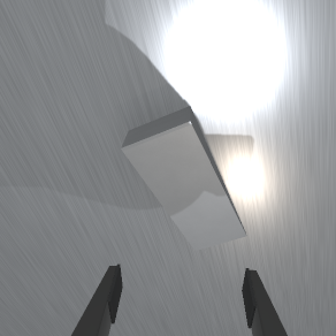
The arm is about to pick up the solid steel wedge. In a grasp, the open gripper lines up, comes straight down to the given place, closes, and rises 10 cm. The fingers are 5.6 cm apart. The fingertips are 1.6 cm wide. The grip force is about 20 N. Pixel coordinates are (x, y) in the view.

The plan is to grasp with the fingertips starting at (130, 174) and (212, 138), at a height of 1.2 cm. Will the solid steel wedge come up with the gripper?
Yes
